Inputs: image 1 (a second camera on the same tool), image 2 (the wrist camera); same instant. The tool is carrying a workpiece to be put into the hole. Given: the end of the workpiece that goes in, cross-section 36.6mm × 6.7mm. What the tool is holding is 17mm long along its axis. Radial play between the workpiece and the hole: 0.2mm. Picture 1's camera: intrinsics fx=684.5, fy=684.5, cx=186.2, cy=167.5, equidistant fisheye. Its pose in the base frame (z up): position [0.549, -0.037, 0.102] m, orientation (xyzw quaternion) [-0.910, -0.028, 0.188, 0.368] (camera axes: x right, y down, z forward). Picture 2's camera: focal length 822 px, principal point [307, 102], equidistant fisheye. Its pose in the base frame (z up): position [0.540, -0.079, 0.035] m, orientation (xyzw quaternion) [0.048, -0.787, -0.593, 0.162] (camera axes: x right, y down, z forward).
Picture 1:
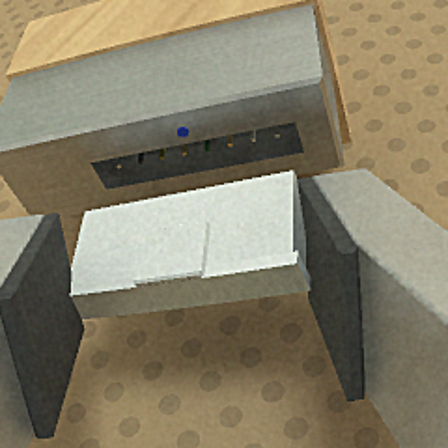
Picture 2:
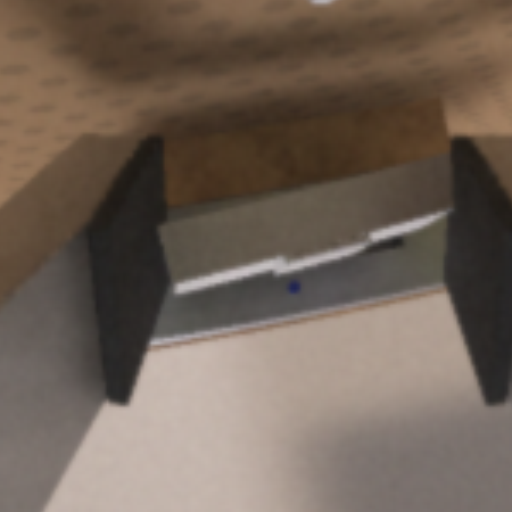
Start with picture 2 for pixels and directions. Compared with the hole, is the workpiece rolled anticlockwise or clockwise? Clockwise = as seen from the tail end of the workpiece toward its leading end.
Anticlockwise

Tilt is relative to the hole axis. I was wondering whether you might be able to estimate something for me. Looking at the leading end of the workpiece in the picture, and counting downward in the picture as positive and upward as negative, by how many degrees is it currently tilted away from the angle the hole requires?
+3°

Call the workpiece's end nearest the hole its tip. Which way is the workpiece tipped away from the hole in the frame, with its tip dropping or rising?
dropping

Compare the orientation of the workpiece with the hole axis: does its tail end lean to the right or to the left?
Right

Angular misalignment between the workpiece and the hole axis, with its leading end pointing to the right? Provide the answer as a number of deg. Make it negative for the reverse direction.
-2

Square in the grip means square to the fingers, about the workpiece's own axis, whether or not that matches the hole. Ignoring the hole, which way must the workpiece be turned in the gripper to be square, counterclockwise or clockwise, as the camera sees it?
It must be turned clockwise in the gripper.
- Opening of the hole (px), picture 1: [195, 157]
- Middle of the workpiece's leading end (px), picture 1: [191, 203]
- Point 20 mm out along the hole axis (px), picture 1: [187, 249]
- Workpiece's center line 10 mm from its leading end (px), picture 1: [184, 254]
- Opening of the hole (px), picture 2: [285, 246]
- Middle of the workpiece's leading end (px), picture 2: [294, 239]
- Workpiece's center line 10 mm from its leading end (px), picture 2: [307, 226]
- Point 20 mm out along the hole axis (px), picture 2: [304, 230]
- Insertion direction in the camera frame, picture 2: [-0.14, 0.27, 0.95]
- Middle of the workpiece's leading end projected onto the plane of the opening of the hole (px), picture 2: [285, 246]
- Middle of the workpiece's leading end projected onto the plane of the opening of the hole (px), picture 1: [195, 157]
